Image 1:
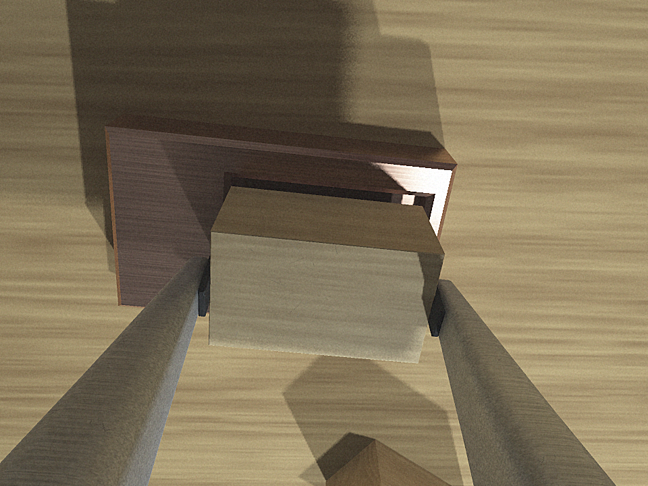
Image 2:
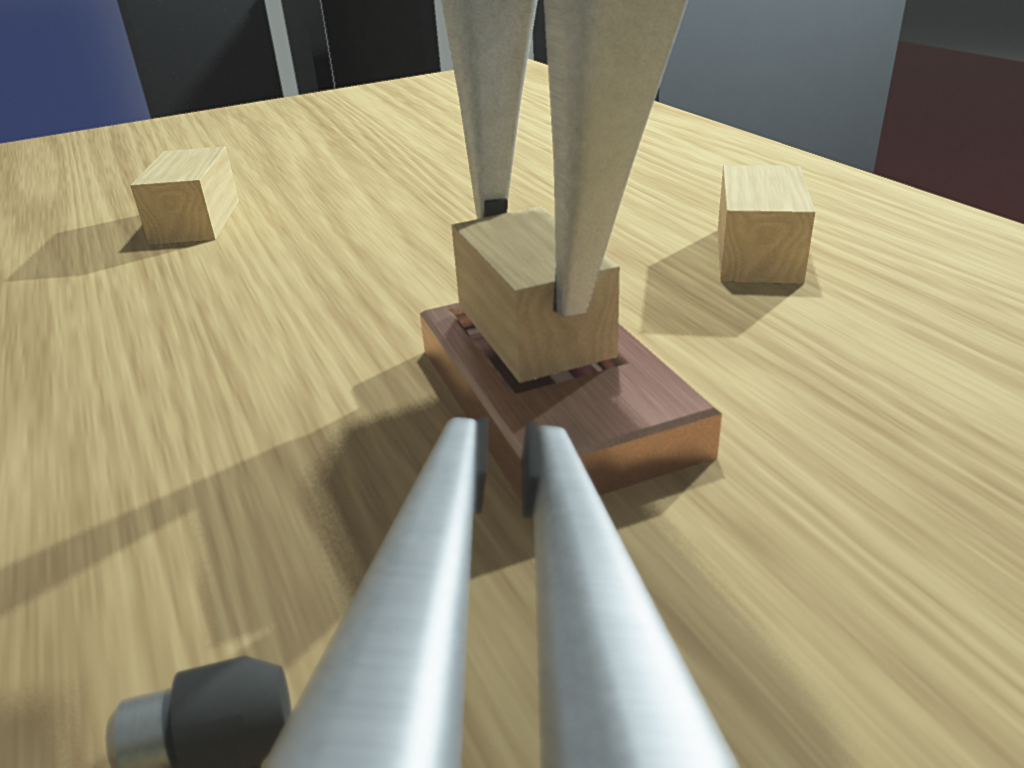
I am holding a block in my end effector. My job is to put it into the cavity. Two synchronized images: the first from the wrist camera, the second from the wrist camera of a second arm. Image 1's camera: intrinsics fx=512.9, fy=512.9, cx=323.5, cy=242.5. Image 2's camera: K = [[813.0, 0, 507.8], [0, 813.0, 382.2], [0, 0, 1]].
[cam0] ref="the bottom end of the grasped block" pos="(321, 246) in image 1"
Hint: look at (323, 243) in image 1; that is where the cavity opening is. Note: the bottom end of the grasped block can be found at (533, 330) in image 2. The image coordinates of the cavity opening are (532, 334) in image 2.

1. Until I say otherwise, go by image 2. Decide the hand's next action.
It's lined up and straight, so guide it straight in.
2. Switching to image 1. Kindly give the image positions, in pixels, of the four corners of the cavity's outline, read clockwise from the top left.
(230, 178), (427, 199), (405, 300), (226, 284)
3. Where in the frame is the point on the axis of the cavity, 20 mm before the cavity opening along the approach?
(324, 273)
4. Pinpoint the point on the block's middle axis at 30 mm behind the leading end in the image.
(321, 296)
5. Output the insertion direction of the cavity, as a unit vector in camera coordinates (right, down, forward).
[-0.01, -0.44, 0.90]
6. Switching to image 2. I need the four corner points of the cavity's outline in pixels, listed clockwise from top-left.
(454, 310), (544, 289), (620, 362), (516, 390)
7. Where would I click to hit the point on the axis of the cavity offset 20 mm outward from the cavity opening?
(529, 283)
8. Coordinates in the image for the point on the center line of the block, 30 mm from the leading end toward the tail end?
(530, 251)
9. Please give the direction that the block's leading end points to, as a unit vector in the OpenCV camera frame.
[0.05, 0.84, 0.54]
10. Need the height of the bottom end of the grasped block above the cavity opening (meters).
0.002 m
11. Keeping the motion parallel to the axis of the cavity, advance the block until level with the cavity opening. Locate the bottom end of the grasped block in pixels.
(533, 335)
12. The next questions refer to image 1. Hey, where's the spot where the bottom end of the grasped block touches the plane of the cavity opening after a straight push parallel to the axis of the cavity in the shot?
(321, 243)
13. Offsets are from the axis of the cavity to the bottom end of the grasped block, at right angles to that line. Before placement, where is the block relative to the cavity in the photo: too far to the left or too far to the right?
It's too far to the left.
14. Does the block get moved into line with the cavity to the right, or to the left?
right
